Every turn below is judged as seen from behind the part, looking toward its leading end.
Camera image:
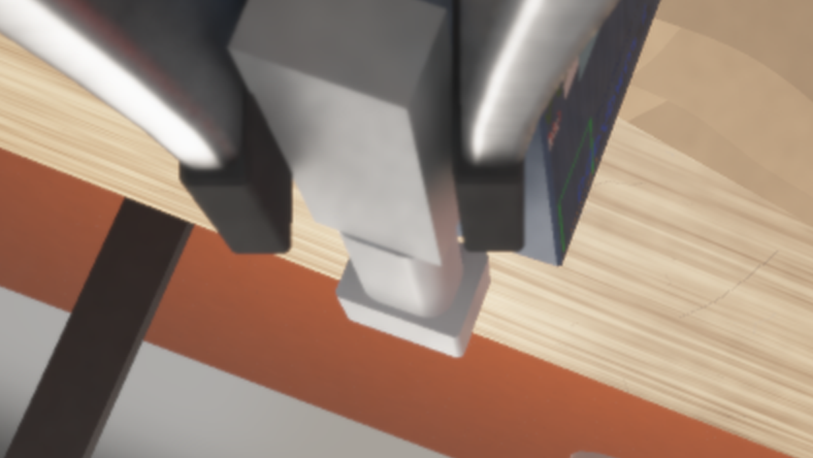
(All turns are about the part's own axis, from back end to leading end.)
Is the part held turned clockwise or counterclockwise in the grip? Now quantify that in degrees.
20° clockwise
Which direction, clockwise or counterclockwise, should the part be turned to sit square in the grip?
Counterclockwise
